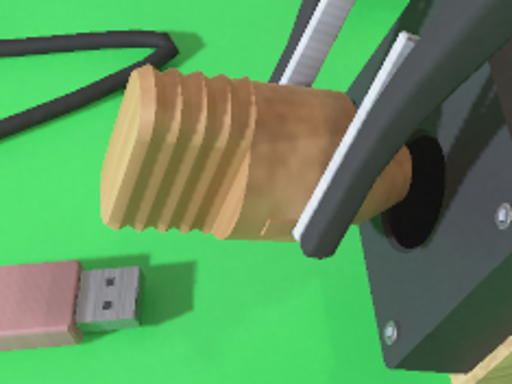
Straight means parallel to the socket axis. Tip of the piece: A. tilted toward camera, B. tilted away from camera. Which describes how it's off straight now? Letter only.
A
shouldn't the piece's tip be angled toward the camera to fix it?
no
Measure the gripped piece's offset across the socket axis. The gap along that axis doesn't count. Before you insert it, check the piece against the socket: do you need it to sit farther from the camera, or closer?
Closer
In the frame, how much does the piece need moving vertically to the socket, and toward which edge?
2.8 mm, toward the bottom edge
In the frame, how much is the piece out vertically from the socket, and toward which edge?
2.8 mm, toward the top edge
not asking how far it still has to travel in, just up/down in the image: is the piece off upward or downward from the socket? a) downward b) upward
b
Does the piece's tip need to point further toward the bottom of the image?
Yes
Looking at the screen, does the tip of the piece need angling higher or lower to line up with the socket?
Lower
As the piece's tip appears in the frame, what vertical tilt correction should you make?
Tip tilted down
